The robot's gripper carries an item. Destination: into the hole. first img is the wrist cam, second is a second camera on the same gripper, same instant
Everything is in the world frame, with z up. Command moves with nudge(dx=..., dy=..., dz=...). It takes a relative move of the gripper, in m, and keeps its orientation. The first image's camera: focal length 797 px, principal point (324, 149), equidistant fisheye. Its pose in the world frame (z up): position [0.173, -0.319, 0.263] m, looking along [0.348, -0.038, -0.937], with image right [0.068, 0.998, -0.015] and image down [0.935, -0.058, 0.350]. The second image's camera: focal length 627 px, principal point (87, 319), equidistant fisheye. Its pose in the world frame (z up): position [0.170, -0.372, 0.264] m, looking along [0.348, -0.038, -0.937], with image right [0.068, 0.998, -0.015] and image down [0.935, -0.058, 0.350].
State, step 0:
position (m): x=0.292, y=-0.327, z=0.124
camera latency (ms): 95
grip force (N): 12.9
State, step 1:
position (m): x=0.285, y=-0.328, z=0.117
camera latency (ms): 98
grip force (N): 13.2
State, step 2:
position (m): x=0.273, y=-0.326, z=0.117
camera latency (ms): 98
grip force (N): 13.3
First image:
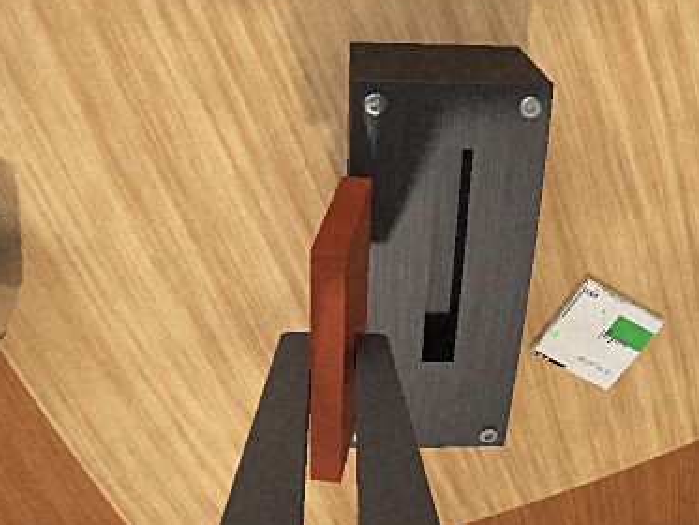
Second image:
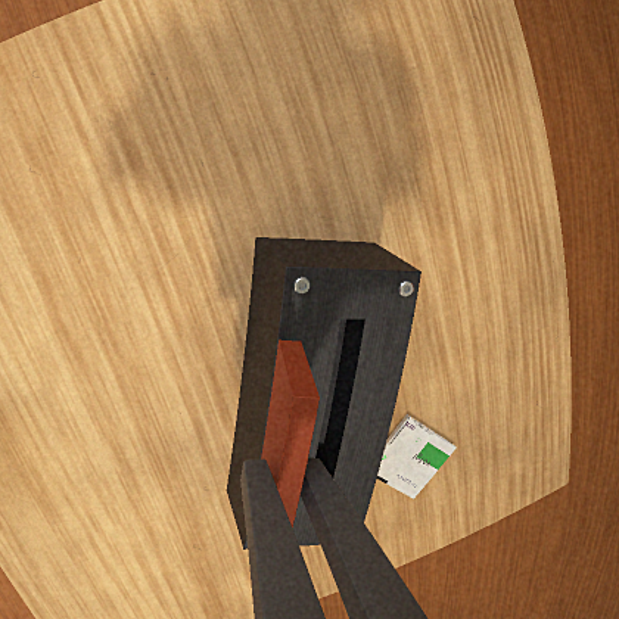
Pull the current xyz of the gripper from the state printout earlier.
x=0.273, y=-0.326, z=0.117
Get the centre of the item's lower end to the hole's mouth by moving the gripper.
nudge(dx=-0.002, dy=0.023, dz=-0.007)
